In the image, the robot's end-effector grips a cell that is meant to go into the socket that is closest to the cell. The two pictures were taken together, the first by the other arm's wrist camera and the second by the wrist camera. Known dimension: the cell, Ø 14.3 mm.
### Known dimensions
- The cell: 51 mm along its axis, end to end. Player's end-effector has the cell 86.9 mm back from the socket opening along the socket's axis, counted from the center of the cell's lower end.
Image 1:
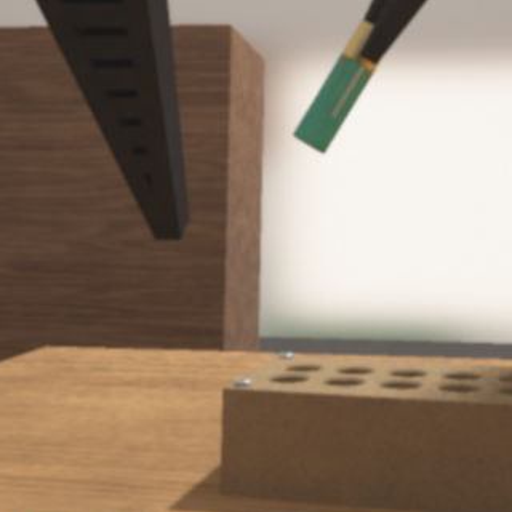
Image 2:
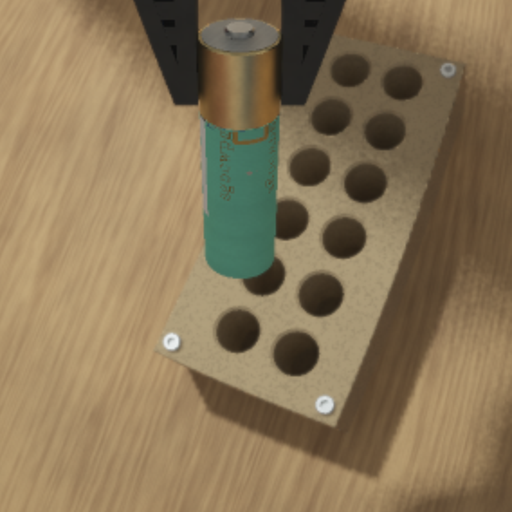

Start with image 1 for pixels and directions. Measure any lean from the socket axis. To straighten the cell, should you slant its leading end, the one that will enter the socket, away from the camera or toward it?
toward
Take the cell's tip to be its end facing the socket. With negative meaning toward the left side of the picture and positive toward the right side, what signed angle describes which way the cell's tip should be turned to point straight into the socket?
+30°
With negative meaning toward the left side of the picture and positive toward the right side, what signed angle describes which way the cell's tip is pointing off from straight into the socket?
-30°
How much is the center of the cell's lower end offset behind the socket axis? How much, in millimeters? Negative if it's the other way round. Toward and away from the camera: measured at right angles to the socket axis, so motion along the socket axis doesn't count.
-3
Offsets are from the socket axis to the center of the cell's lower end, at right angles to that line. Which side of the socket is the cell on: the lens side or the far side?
the lens side
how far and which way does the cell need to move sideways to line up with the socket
6 mm left
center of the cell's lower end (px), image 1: (308, 145)
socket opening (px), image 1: (287, 378)
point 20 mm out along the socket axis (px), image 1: (288, 323)
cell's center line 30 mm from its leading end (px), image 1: (349, 76)
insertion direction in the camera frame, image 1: [-0.01, 1.00, -0.06]
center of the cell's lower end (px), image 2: (239, 255)
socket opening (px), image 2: (295, 353)
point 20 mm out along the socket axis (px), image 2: (283, 342)
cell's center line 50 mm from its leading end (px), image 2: (239, 34)
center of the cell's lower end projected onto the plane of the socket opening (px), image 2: (307, 336)
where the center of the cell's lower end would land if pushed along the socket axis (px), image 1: (304, 379)
